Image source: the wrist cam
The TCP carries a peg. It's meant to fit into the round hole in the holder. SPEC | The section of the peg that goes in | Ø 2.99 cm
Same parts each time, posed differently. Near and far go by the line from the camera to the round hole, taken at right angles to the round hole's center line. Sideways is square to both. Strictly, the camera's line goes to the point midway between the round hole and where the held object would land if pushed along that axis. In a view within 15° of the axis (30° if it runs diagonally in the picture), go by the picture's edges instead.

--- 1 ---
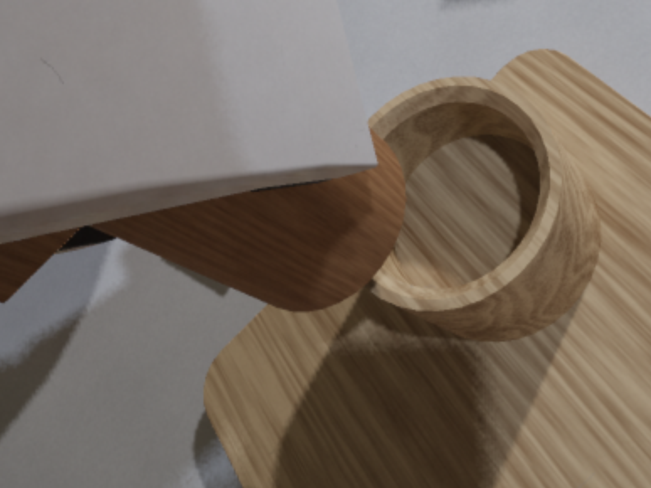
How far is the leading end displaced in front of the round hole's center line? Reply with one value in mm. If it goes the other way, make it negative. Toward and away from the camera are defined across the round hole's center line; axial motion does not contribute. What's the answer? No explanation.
-9.6

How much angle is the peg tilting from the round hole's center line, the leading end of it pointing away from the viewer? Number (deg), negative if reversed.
-1
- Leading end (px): (316, 213)
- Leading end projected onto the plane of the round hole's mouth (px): (344, 229)

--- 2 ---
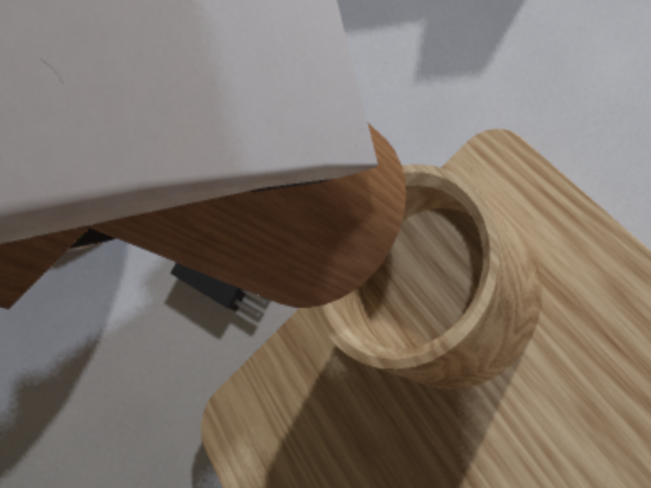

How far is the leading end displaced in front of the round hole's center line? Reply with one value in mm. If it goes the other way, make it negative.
0.0

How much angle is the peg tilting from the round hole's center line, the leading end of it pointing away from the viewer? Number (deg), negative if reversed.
0
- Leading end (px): (316, 208)
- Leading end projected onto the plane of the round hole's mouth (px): (399, 260)

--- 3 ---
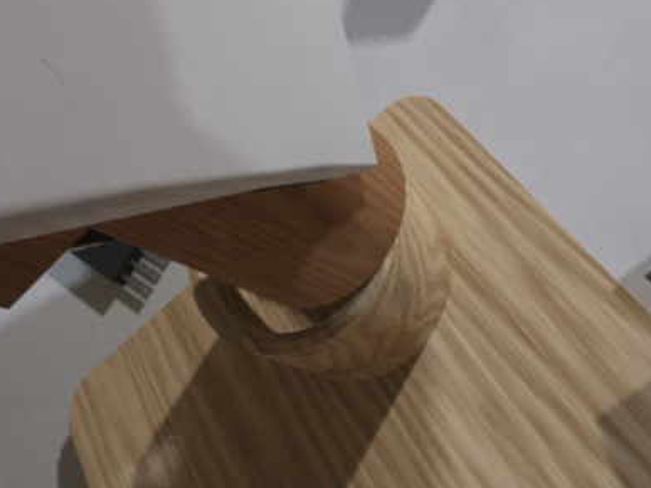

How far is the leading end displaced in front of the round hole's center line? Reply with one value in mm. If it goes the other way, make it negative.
5.2

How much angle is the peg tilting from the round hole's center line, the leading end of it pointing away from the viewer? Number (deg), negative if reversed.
-3
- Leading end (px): (316, 208)
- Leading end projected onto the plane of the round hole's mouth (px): (330, 218)

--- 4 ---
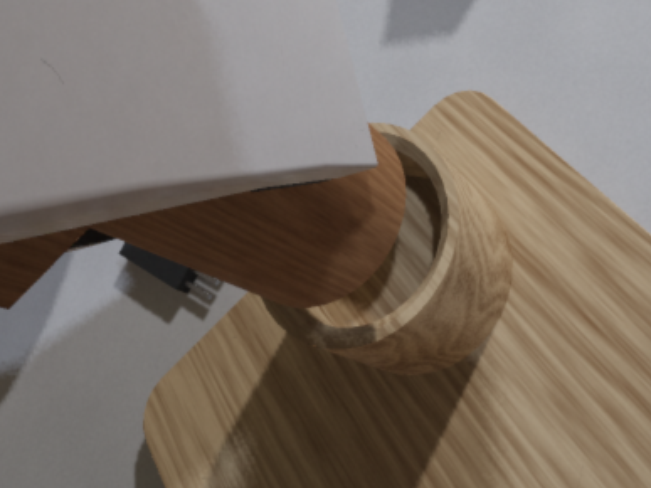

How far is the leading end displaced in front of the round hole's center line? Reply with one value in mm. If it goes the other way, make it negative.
-0.1

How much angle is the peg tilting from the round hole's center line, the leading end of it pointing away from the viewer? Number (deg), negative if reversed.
0
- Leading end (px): (316, 208)
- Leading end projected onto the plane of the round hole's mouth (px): (348, 228)

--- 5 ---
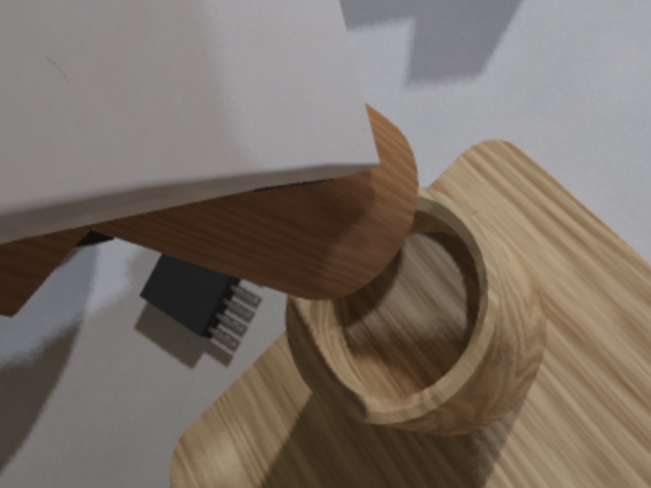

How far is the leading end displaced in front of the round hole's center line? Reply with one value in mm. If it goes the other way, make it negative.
-7.0

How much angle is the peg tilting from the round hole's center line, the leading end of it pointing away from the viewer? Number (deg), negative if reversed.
-3
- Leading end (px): (330, 200)
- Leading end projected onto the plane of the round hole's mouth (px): (378, 231)

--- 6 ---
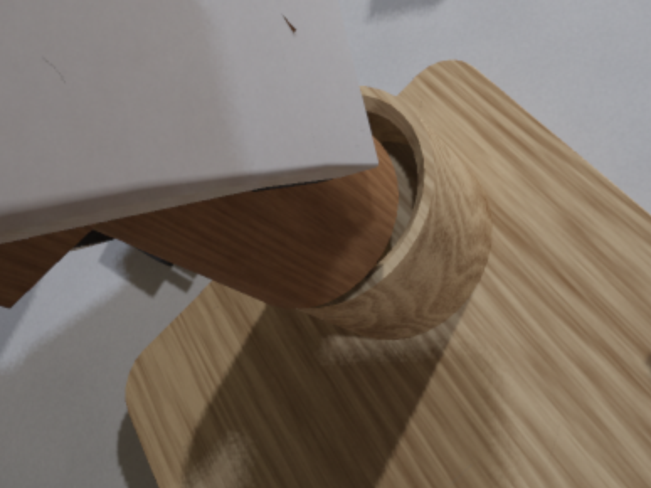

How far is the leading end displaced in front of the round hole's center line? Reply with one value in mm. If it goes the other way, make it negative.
3.6

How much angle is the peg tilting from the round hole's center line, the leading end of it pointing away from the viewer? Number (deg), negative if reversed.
2
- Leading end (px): (308, 210)
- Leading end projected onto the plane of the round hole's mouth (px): (326, 221)

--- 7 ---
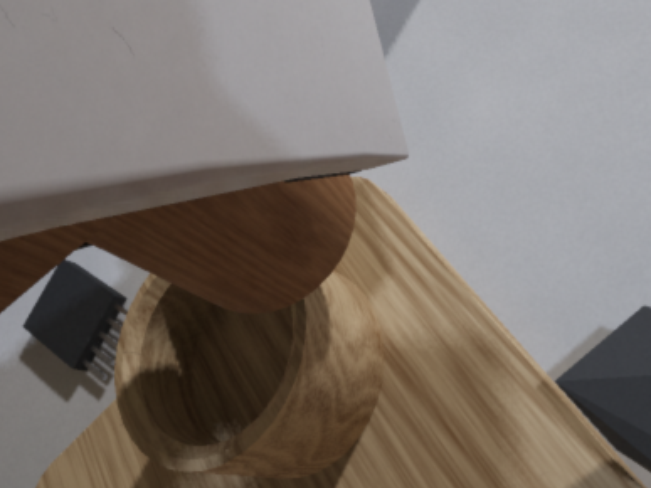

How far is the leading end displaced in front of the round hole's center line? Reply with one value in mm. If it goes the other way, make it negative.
6.0

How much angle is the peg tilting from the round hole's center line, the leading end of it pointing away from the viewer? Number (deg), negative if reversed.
9
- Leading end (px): (265, 217)
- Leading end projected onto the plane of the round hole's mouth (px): (284, 228)

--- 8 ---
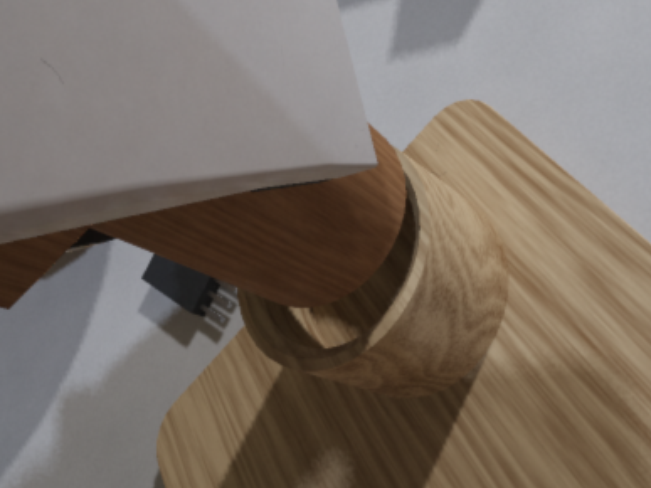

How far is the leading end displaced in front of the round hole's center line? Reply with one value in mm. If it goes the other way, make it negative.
0.6

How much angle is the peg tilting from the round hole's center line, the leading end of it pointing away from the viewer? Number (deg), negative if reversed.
7
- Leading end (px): (316, 208)
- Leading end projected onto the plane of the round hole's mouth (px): (341, 222)
